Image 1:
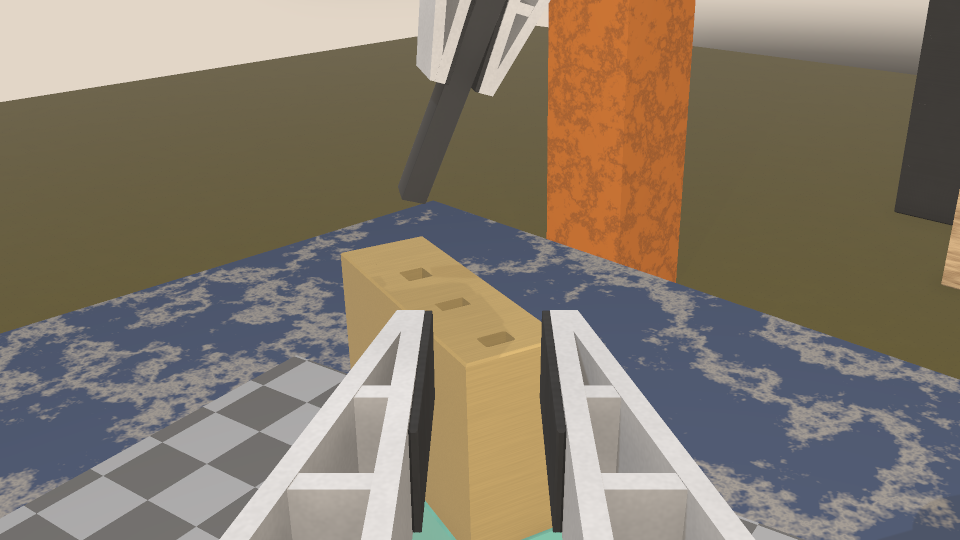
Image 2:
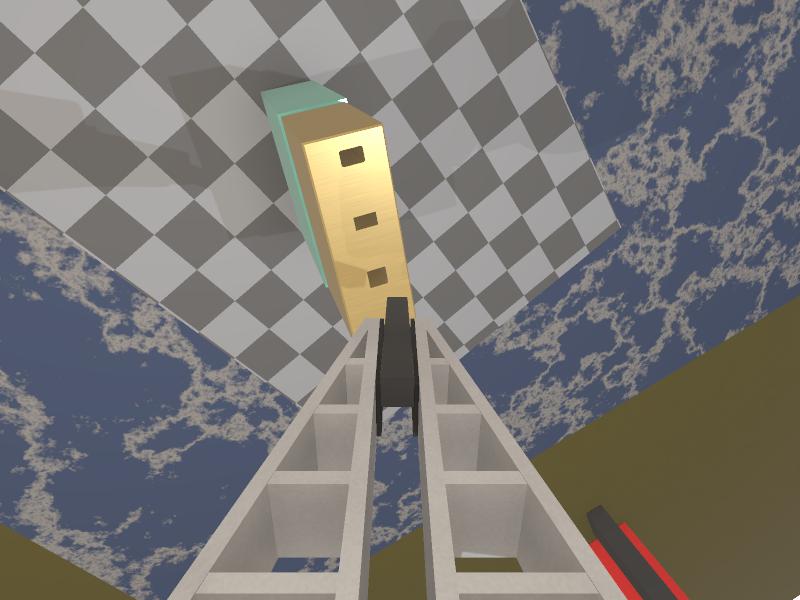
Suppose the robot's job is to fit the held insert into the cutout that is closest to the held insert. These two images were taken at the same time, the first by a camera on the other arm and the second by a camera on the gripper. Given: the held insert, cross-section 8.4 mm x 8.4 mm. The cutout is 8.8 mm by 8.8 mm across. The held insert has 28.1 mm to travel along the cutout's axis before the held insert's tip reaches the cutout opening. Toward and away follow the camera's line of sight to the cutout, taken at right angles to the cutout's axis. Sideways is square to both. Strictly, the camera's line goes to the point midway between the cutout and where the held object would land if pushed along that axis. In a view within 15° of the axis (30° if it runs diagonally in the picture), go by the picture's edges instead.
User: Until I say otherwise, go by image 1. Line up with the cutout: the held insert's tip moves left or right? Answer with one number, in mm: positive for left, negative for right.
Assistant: 0.0
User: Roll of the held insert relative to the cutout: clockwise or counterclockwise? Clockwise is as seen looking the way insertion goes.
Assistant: Clockwise
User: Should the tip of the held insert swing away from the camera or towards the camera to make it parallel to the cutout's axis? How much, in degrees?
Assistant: Towards, 11°
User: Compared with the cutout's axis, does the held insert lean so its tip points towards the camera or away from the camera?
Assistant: Away
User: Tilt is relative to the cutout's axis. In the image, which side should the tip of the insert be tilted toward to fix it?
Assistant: Right
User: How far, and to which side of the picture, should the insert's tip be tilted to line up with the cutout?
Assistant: 21° to the right
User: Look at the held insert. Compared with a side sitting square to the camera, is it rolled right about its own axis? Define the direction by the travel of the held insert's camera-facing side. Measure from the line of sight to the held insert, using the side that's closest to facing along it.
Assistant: Yes
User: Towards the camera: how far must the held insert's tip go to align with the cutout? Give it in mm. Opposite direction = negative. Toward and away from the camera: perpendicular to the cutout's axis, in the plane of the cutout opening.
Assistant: 0.0
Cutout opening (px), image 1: (415, 274)
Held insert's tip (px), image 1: (411, 195)
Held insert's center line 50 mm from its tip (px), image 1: (464, 57)
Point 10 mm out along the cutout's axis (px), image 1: (414, 246)
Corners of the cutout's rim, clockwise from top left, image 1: (398, 272), (421, 267), (432, 275), (409, 281)
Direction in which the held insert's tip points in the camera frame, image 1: [-0.36, 0.79, 0.50]
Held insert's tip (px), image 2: (397, 306)
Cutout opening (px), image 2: (377, 277)
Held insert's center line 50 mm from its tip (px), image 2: (397, 347)
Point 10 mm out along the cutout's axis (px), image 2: (384, 287)
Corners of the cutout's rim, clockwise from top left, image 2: (366, 271), (385, 266), (388, 282), (370, 288)
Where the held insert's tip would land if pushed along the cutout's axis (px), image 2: (377, 277)
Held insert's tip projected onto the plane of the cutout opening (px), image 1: (415, 274)
